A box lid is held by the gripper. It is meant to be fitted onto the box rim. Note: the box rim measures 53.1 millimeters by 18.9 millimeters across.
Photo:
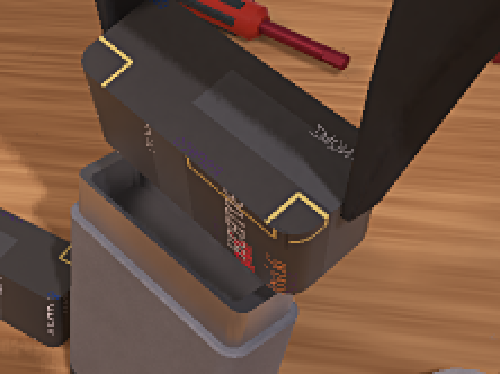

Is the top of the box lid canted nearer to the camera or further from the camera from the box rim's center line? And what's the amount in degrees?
nearer, 18 deg
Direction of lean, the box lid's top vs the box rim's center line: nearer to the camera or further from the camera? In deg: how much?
nearer, 18 deg
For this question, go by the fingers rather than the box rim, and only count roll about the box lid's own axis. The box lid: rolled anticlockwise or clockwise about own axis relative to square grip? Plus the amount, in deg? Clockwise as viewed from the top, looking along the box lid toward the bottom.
clockwise, 1 deg
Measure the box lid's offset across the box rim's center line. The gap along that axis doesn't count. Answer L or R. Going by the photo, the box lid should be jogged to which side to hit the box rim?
L
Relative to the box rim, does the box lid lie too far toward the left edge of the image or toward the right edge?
It lies too far toward the right edge.
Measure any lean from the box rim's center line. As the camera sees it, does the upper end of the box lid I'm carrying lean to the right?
No
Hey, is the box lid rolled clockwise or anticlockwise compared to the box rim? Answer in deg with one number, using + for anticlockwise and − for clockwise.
0
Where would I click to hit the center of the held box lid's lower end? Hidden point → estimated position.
(225, 175)
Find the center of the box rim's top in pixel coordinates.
(183, 219)
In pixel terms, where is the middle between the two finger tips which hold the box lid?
(228, 121)
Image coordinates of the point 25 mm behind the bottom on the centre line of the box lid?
(219, 105)
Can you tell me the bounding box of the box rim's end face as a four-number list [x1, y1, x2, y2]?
[74, 139, 307, 317]
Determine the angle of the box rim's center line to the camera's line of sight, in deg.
44 deg
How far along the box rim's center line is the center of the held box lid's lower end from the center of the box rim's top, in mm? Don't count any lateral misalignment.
13.6 mm
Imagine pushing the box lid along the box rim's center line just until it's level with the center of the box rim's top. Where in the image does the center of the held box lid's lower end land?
(216, 221)
